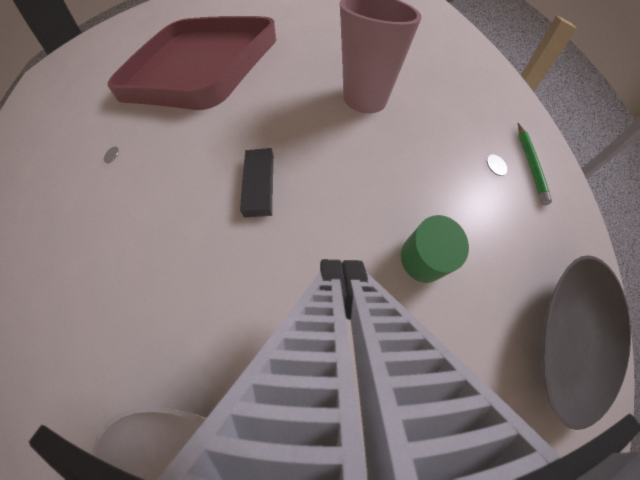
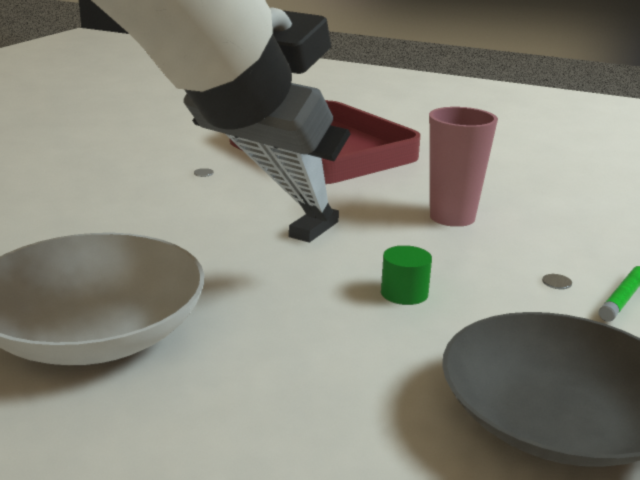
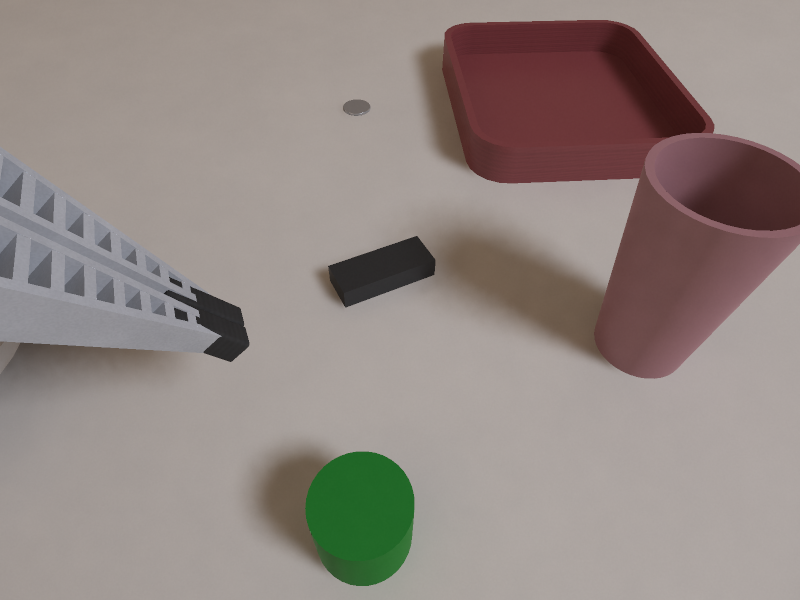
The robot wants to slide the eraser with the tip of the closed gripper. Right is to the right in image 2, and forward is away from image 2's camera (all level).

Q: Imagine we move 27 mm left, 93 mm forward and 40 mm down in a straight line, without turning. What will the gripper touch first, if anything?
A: Nothing
